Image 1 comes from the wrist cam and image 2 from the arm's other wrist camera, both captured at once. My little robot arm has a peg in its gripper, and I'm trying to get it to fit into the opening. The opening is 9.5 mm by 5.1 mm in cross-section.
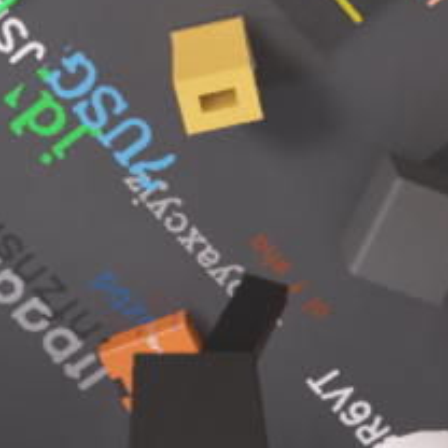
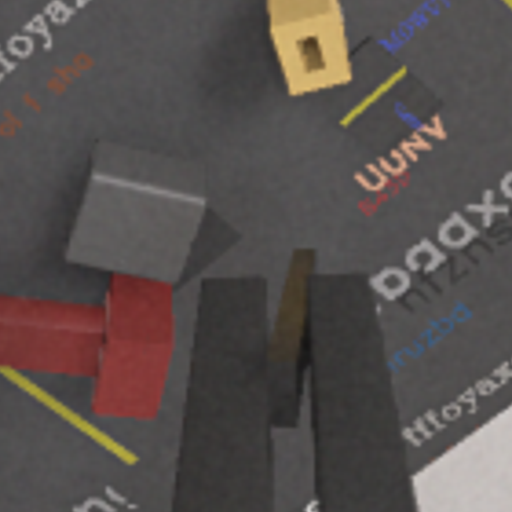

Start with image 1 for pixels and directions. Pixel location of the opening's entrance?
(218, 100)

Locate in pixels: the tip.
(266, 287)

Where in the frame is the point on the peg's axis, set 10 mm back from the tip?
(247, 322)

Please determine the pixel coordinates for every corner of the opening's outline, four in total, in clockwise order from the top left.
(197, 95), (234, 87), (239, 105), (202, 113)

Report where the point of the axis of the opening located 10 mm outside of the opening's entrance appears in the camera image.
(220, 119)

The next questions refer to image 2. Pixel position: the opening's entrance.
(311, 54)

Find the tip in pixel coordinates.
(305, 272)

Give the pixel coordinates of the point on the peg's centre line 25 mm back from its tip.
(296, 316)

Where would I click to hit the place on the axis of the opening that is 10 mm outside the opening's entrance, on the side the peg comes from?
(313, 75)

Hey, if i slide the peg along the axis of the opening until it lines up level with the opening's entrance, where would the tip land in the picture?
(293, 75)

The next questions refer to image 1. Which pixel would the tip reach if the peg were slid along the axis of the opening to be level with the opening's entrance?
(240, 116)

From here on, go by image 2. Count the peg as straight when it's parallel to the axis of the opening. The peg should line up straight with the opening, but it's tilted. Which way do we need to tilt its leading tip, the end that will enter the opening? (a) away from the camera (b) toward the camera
b

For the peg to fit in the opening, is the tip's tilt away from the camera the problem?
Yes

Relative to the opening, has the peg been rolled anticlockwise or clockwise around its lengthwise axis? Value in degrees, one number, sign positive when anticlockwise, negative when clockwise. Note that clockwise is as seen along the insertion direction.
-14

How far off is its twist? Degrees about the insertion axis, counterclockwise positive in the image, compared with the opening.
-14

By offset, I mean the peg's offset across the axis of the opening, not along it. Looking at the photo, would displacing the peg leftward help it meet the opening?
No

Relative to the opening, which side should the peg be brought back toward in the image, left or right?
Right

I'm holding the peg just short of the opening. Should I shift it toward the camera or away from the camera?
I should shift it toward the camera.

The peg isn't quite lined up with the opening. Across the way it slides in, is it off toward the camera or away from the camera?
away

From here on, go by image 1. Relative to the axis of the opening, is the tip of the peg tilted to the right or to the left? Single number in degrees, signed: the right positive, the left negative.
26

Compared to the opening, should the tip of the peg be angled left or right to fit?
Left.

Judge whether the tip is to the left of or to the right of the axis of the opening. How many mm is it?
right, 4.9 mm

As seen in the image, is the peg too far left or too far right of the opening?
Too far right
